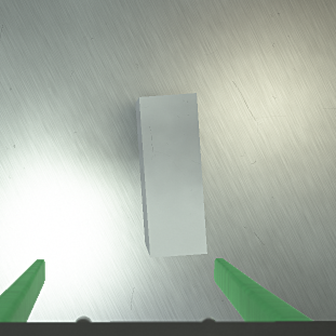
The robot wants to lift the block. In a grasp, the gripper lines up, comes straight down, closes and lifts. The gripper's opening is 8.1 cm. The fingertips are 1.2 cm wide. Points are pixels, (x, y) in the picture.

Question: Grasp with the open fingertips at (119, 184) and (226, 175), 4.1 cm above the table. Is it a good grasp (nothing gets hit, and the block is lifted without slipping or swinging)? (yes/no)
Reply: no
